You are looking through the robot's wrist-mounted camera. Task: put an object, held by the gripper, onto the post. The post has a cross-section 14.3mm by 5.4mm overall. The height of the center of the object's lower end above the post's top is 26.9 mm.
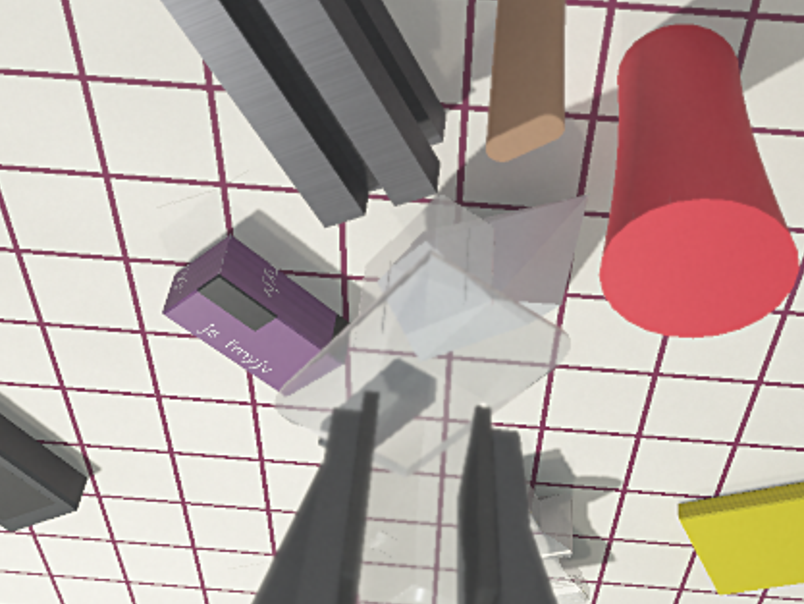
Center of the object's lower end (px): [429, 246]
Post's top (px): [524, 138]
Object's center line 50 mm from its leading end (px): [402, 530]
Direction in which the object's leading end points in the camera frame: [0.05, -0.72, 0.69]
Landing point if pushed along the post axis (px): [442, 134]
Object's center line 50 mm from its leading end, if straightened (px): [393, 534]
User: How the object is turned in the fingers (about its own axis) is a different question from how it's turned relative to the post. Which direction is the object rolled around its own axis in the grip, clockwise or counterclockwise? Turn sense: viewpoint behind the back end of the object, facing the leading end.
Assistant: Clockwise
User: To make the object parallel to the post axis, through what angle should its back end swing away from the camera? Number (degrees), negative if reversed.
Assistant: 1.0
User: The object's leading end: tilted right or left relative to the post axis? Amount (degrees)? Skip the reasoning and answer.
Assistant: Left, 1.3 deg
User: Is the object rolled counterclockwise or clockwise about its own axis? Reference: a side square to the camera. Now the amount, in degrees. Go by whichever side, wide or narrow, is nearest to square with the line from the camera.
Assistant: Clockwise, 33.3 deg
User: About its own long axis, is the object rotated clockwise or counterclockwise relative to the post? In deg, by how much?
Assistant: Counterclockwise, 18.9 deg
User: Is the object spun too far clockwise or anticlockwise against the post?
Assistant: anticlockwise
